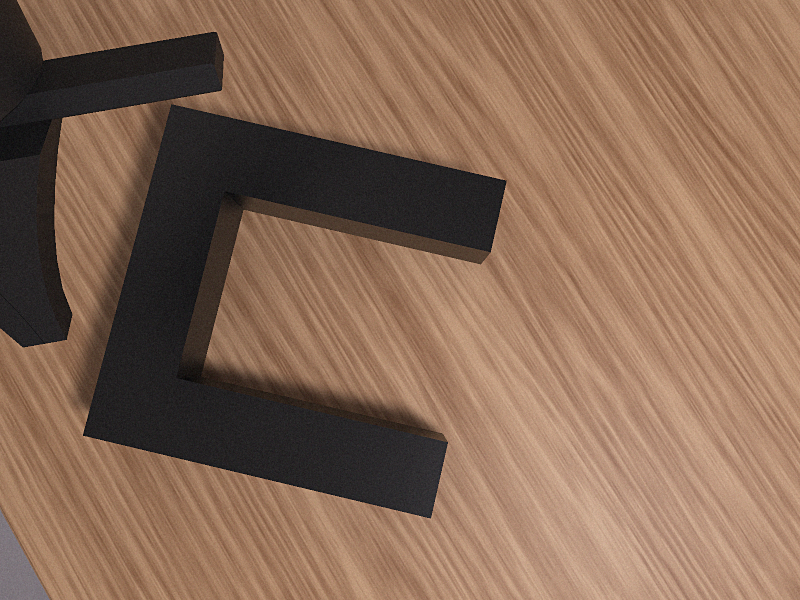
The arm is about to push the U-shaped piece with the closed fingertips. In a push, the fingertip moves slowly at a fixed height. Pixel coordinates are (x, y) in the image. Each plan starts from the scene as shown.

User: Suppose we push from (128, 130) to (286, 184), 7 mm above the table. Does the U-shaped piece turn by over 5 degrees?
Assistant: Yes.

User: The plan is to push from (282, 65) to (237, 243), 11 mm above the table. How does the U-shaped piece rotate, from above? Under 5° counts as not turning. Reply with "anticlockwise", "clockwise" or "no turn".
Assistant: anticlockwise

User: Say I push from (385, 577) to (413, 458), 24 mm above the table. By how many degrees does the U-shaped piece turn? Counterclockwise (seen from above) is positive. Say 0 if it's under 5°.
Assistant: 15

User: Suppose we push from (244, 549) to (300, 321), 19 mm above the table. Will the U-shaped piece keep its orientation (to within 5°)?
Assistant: No.

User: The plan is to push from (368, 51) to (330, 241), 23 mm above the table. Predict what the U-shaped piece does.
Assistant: It slides, and turns clockwise by about 5° (seen from above).

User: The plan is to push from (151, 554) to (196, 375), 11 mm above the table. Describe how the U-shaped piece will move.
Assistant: It slides, and turns clockwise by about 15° (seen from above).
